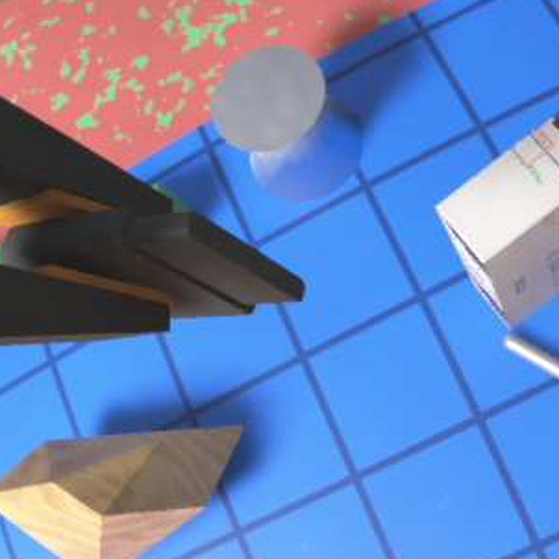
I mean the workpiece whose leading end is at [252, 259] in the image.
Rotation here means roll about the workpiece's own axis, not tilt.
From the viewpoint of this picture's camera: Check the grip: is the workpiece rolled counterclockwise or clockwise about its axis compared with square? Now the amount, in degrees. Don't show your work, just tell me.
8° clockwise
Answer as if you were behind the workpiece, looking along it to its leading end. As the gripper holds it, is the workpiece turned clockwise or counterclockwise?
counterclockwise
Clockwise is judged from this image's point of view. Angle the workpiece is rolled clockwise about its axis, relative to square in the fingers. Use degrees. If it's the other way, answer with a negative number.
8
